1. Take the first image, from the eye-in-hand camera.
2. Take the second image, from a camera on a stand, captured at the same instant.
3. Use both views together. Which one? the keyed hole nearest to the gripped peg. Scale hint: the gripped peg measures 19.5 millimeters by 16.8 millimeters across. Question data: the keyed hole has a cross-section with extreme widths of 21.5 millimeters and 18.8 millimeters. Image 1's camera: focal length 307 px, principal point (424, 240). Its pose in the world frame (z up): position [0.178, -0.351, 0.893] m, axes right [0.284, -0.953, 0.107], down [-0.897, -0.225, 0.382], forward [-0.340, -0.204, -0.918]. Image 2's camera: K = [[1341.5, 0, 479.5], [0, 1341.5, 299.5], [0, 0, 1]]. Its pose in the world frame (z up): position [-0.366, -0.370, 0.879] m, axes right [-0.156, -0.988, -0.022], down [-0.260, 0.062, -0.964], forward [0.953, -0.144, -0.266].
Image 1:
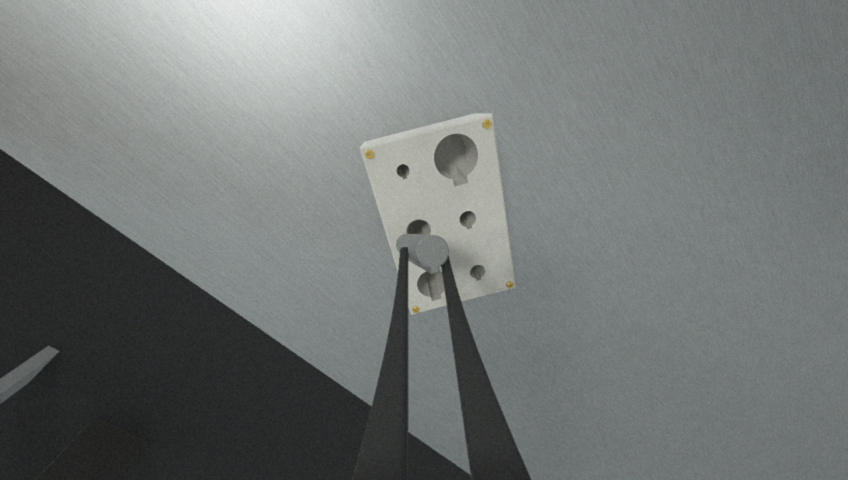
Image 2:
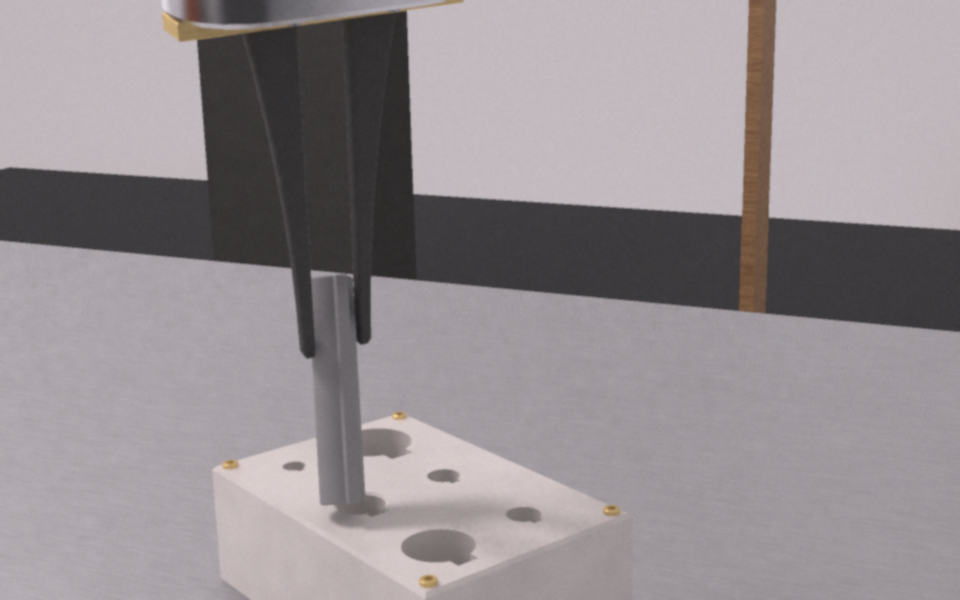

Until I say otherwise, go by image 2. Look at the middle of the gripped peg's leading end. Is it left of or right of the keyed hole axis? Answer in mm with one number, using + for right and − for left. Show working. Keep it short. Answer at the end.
Tip at (342, 503), keyed hole at (361, 502)
Gap along the axis ≈ 5.1 mm
Pushed straight in, it lands at (343, 516)
Its miss has a component of 18.0 px left
Scale that way ≈ 2.7 px/mm
Offset = 18.0 / 2.7 = 6.7 mm
Answer: -6.7
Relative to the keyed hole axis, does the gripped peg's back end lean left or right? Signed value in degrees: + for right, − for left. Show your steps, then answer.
Tip at (342, 503)
50 mm back along its center line: (335, 367)
If it were straight, that would be at (336, 374)
The difference has a component of 1.0 px left
At about 2.77 px/mm, that's 1.0 / 2.77 = 0.4 mm
Its back end leans asin(0.4 / 50) = 0° that way
Answer: 0
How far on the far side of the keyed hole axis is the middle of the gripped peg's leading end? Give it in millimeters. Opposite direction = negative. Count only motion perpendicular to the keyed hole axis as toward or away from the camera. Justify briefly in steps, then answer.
Image 2: tip at (342, 503), keyed hole at (361, 502)
Image 1: tip at (406, 244), keyed hole at (419, 231)
Let g be the gap along the axis, d the offset away from image 2's camera, and s the offset to the right in image 2
s ≈ -6.7 mm
In image 2 it looks 0.1 mm out along the axis: 0.91 g + 0.4 d = 0.1
In image 1 it looks 7.3 mm out along the axis: 0.37 g - 0.79 d + 0.5 s = 7.3
Solving: g = 5.0 mm, d = -11.1 mm
Answer: -11.1
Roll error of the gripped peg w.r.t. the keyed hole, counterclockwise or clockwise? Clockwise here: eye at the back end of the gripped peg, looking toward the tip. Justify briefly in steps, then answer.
Across its tip, its midline runs from (323, 505) to (362, 501)
Matched to the keyed hole, that would run from (325, 505) to (360, 501)
So it's rolled about 9° clockwise
Answer: clockwise
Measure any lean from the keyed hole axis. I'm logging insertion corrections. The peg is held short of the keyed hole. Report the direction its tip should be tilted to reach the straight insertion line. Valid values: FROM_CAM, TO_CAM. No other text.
FROM_CAM
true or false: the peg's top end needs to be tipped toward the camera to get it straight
true
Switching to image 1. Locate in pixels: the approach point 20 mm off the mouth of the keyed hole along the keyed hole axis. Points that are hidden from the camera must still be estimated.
(421, 241)
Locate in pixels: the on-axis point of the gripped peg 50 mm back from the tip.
(419, 248)
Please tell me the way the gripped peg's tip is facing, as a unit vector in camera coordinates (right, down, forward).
[-0.21, -0.03, 0.98]
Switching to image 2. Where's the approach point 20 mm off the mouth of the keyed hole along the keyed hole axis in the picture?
(358, 453)
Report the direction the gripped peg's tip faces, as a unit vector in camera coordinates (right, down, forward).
[0.07, 0.99, -0.10]
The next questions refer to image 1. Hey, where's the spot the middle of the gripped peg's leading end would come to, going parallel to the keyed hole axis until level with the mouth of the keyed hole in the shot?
(406, 242)
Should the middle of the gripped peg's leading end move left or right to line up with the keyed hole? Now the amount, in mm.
right, 11.1 mm
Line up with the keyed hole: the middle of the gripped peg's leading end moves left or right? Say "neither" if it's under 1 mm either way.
right
